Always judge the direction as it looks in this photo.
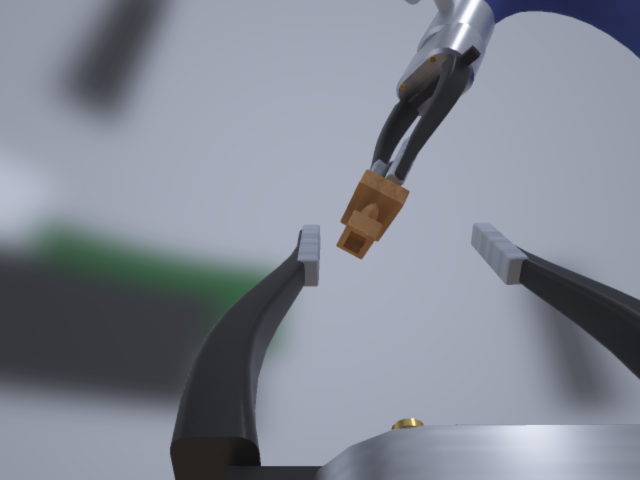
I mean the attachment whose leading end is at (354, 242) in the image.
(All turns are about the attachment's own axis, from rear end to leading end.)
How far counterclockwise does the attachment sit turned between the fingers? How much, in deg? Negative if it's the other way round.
19
